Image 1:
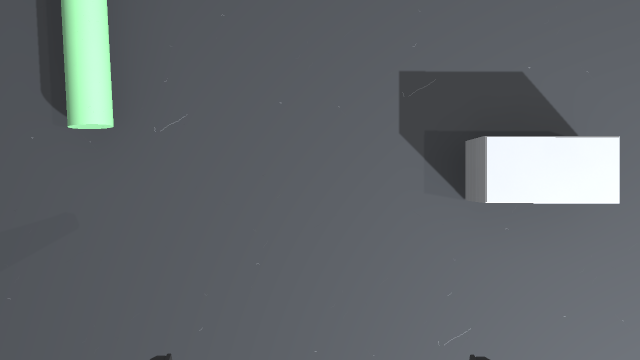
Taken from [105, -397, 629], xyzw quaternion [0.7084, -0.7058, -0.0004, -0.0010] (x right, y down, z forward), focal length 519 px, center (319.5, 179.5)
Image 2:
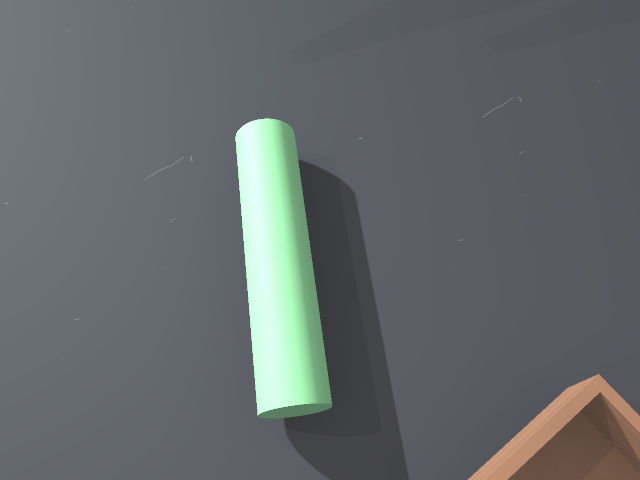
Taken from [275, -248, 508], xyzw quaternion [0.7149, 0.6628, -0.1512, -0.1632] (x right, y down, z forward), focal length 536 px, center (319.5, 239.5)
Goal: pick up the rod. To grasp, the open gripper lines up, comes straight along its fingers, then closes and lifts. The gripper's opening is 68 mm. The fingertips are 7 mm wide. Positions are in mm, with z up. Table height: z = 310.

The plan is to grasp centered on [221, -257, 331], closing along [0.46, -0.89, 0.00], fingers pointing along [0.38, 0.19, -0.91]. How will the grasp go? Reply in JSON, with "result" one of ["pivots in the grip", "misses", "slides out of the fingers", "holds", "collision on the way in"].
{"result": "slides out of the fingers"}
